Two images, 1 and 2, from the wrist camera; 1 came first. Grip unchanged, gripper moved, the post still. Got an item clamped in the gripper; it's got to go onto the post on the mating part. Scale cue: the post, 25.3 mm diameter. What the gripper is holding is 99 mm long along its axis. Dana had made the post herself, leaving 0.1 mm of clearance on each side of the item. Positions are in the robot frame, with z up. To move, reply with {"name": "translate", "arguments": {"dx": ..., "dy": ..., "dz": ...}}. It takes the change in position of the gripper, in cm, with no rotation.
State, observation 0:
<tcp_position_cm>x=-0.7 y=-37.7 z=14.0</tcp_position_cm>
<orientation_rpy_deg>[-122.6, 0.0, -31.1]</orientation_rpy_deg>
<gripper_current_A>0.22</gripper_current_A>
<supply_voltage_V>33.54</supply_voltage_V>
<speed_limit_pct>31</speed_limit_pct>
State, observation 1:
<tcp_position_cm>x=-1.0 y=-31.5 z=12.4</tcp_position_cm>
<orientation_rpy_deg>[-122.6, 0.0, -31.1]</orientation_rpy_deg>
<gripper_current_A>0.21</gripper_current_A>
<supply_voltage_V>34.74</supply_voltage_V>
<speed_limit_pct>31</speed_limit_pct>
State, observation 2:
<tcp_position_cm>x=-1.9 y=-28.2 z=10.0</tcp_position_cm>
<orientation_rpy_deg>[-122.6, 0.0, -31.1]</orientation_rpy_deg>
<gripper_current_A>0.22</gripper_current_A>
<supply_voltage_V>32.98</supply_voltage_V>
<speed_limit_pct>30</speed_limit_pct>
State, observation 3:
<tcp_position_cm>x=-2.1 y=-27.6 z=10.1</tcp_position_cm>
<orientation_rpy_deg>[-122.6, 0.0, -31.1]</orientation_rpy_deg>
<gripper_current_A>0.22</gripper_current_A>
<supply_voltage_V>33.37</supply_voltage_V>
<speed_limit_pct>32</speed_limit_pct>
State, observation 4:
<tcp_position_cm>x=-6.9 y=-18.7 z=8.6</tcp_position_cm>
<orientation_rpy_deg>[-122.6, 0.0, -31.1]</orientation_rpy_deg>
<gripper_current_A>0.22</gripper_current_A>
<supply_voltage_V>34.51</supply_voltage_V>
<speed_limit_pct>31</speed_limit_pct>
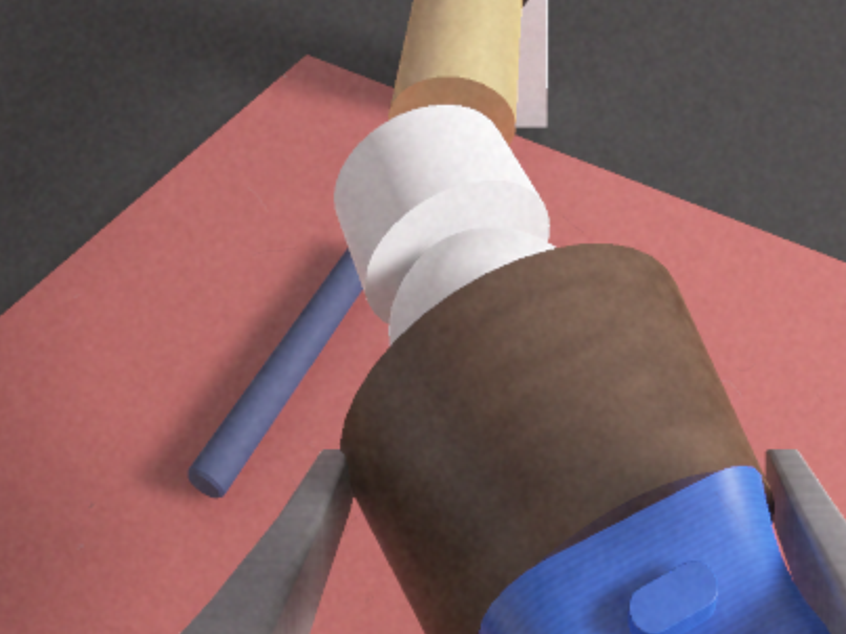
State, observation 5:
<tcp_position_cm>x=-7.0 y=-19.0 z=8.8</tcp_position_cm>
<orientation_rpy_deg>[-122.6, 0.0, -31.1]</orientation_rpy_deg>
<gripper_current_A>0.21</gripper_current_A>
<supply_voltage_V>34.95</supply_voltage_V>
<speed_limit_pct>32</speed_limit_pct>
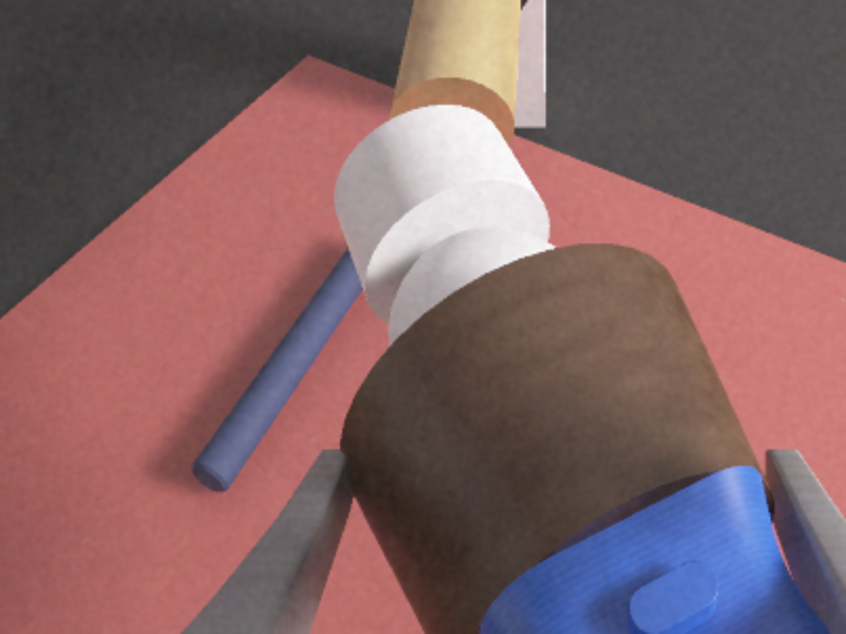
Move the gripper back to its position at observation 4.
{"name": "translate", "arguments": {"dx": 0.1, "dy": 0.3, "dz": -0.2}}
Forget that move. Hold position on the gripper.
{"name": "translate", "arguments": {"dx": 0.0, "dy": 0.0, "dz": 0.0}}
